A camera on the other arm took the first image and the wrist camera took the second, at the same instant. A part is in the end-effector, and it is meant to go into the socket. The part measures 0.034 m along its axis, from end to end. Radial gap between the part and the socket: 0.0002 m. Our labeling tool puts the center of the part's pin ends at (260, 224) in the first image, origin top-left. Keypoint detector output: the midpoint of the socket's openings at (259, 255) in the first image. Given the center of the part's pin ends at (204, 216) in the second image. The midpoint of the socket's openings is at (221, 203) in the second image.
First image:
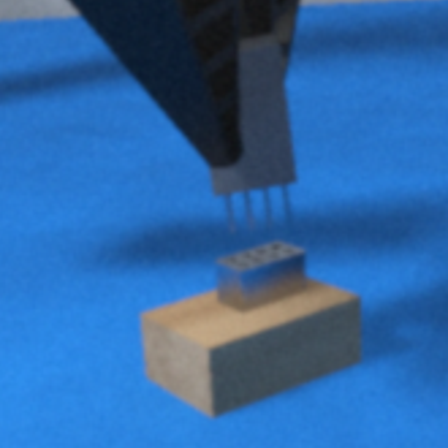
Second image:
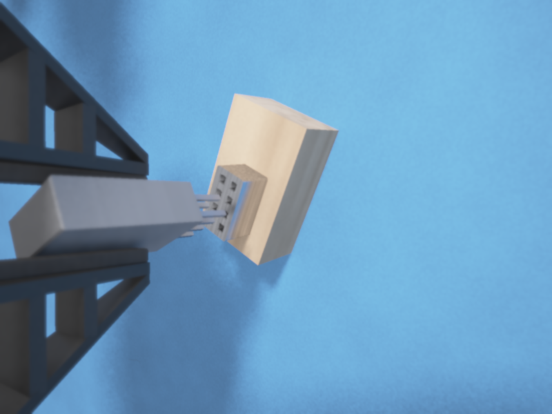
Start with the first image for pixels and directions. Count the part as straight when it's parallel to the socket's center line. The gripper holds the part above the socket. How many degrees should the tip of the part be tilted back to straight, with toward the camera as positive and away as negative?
+4°
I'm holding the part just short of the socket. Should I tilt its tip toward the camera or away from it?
Toward the camera.
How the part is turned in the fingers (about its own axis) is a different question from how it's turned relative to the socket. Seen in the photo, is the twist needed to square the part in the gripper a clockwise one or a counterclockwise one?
It's a clockwise twist.
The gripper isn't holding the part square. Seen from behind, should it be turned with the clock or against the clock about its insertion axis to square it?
It should be turned with the clock.
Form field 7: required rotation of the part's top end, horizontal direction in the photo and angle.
Right, 5°
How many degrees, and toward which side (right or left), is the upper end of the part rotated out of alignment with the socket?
5° to the left
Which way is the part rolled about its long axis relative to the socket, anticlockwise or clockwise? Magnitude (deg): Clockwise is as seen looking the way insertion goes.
36° clockwise
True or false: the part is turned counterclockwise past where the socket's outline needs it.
False
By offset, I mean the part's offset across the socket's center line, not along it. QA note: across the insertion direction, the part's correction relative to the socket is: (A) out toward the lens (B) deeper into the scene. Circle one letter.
A
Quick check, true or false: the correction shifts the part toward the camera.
True
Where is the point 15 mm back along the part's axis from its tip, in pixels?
(249, 148)
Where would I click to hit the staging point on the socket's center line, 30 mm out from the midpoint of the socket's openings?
(252, 95)
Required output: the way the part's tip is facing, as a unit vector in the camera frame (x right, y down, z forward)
[0.22, 0.88, 0.42]
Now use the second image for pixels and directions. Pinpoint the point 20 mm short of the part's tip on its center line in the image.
(119, 220)
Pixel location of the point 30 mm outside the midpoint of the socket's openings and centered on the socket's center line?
(88, 225)
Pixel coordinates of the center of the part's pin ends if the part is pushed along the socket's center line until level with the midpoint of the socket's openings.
(223, 212)
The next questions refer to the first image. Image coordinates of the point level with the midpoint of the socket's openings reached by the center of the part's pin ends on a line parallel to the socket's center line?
(261, 252)
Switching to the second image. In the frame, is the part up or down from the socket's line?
It's down from the line in the frame.
